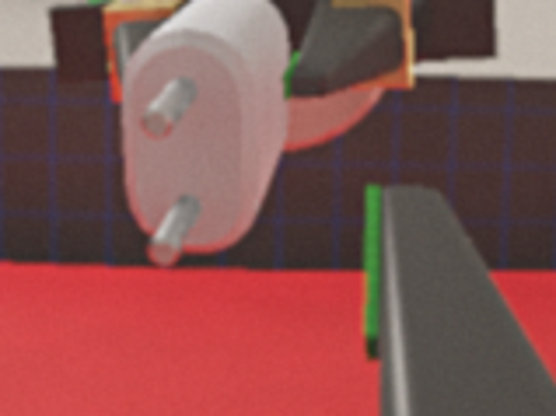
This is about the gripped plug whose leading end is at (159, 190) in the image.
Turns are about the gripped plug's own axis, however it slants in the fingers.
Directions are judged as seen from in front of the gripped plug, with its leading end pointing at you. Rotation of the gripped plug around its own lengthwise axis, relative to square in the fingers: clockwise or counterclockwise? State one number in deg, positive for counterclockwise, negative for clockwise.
-5
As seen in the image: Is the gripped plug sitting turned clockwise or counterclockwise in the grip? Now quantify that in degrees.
5° clockwise
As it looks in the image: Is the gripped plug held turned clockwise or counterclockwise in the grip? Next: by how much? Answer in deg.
5° clockwise
